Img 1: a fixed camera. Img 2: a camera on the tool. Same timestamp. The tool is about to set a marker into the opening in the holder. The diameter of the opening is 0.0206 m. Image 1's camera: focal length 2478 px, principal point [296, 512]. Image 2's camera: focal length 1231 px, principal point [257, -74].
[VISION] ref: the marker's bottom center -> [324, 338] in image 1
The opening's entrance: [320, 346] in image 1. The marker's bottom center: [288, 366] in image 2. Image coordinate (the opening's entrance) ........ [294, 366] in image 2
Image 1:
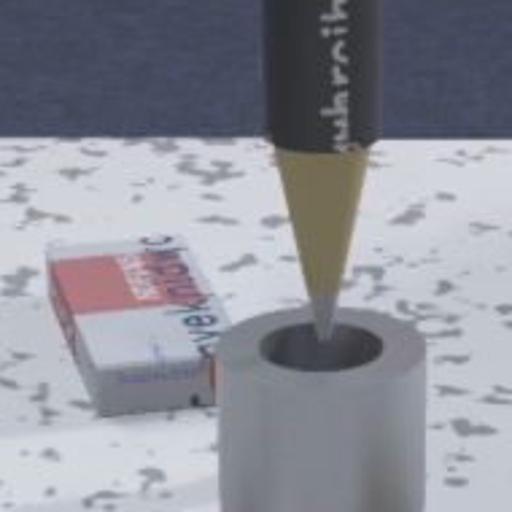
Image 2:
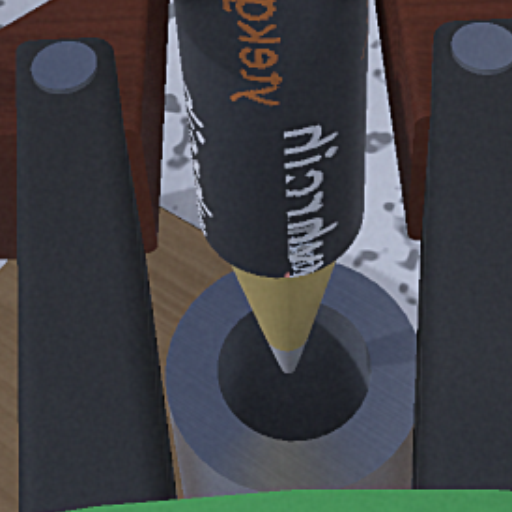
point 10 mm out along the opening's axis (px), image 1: [320, 289]
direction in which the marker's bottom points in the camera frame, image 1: [0.01, 0.89, 0.45]
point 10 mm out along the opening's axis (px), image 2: [292, 325]
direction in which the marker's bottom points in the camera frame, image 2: [0.04, 0.76, 0.65]
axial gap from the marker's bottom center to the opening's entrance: 1 mm
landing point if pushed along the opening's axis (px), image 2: [288, 371]
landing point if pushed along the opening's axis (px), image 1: [324, 344]
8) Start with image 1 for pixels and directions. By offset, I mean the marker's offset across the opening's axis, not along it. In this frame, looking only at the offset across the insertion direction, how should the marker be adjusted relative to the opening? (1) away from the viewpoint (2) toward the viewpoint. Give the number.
2
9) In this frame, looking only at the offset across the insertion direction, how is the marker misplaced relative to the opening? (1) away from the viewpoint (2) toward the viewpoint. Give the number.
1
